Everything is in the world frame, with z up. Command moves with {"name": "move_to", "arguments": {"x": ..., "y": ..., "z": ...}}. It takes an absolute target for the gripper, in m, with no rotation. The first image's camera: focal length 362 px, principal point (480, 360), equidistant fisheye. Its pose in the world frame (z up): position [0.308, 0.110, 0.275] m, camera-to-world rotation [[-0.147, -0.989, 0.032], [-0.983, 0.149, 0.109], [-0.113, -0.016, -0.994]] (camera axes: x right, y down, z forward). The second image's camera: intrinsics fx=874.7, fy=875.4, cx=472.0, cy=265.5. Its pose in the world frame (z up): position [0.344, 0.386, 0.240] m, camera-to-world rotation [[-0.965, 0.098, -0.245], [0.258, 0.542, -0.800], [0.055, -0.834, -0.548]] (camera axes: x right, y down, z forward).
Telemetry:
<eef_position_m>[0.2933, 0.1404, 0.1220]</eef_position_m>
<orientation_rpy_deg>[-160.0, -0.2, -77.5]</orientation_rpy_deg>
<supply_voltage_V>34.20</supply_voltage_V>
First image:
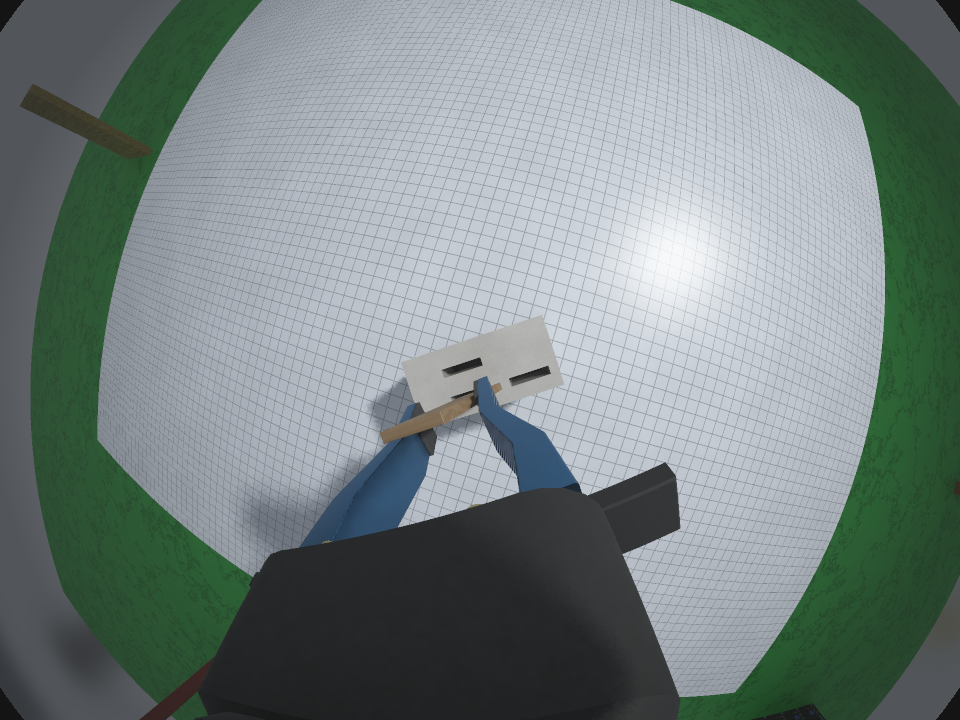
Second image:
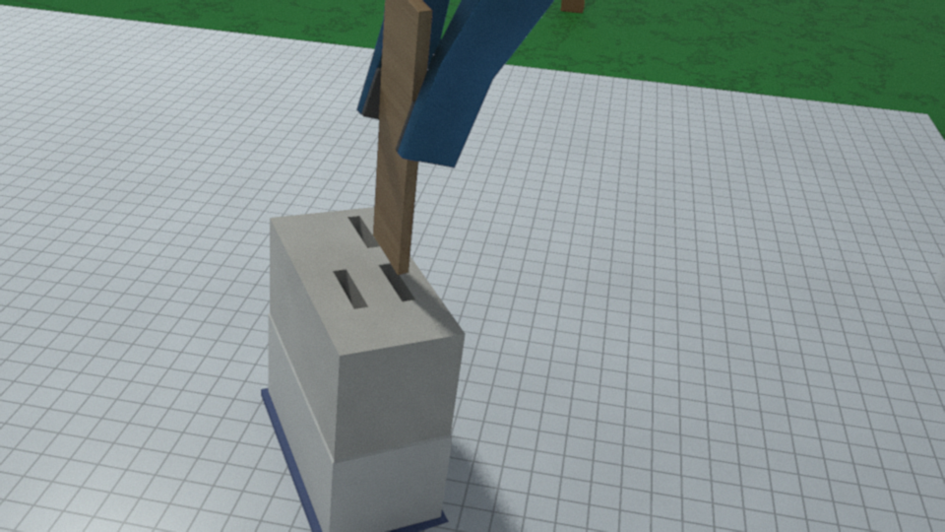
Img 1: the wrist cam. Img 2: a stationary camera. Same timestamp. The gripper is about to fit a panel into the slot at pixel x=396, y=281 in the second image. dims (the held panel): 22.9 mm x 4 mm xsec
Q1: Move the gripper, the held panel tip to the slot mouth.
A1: {"name": "move_to", "arguments": {"x": 0.2925, "y": 0.1479, "z": 0.1151}}
